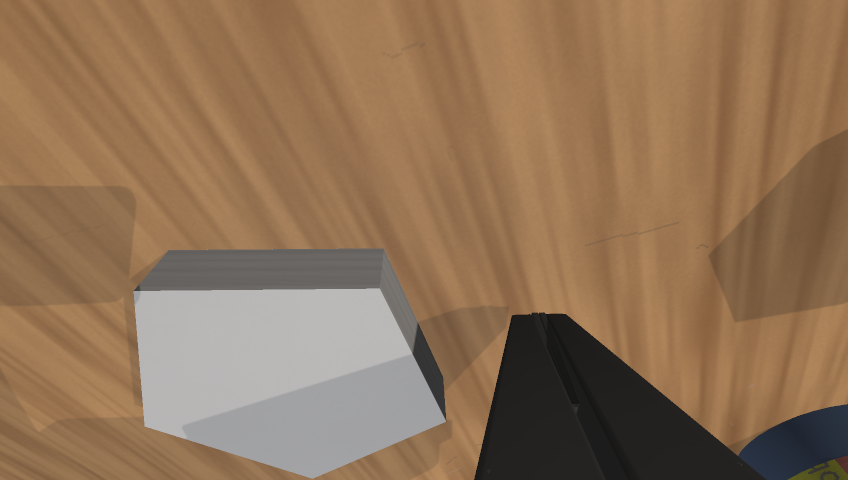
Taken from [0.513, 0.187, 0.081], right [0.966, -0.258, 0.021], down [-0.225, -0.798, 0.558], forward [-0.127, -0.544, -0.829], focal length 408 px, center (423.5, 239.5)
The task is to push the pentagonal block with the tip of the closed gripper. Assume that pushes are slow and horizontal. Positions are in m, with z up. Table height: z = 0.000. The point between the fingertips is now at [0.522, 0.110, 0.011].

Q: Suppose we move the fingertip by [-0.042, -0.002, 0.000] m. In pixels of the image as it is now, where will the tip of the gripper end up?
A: [373, 360]

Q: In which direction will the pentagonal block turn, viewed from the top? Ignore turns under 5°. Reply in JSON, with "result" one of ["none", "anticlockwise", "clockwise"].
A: {"result": "none"}

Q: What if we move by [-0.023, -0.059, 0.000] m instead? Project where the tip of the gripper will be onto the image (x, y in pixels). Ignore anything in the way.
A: [485, 460]
